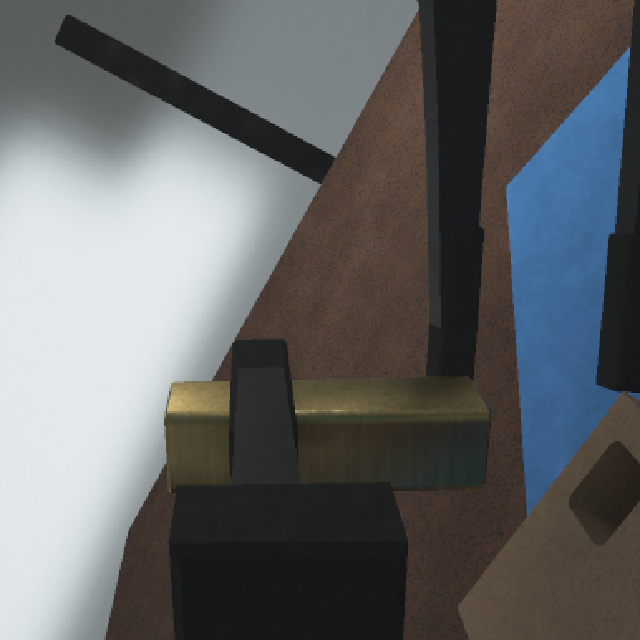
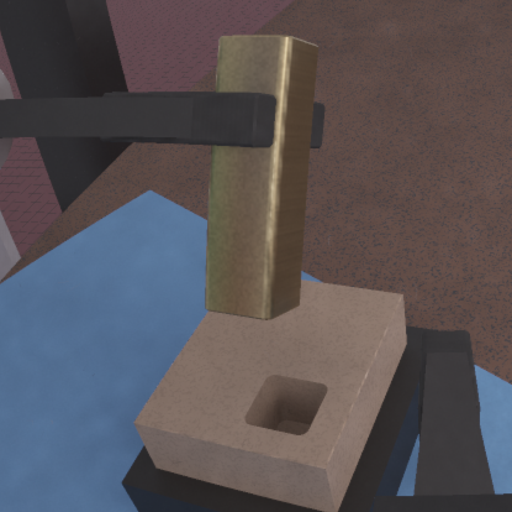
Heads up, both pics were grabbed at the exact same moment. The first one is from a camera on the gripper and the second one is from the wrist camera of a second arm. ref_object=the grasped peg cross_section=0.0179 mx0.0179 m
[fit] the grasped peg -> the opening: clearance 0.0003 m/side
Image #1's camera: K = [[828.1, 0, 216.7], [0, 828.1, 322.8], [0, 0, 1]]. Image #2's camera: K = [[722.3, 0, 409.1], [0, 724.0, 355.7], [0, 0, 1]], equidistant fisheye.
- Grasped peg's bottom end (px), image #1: [476, 431]
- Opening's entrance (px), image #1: [607, 492]
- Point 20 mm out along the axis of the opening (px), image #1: [527, 452]
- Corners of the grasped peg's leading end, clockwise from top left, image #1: [469, 376], [491, 412], [484, 491], [463, 448]
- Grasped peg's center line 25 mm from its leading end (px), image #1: [352, 433]
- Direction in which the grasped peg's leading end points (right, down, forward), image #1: [1.00, -0.02, -0.04]
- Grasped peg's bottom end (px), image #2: [252, 307]
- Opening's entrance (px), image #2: [286, 403]
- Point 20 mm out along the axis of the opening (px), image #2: [272, 350]
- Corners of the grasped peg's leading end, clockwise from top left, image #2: [203, 310], [238, 296], [300, 305], [269, 320]
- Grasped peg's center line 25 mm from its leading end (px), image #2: [257, 201]
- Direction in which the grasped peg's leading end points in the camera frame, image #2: [-0.09, 0.95, 0.29]
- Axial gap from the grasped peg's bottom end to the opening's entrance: 33.2 mm
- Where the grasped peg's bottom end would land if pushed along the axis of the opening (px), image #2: [277, 401]
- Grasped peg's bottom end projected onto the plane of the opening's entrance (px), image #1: [612, 499]
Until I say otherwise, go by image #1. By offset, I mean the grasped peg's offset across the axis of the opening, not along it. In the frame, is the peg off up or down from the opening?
down
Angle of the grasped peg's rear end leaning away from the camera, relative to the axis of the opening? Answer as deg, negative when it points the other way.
9.5
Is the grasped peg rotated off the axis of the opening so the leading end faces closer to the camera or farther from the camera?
Closer
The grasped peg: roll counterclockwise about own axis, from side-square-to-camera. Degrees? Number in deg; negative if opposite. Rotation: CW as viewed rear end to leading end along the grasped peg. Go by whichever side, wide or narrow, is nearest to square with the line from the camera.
-28.0
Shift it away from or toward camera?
Away
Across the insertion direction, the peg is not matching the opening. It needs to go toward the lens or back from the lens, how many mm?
Back from the lens, 2.5 mm.
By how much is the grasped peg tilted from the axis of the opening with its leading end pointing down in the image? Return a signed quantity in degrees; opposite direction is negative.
-27.8
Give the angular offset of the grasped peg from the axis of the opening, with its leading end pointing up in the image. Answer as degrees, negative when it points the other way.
27.8
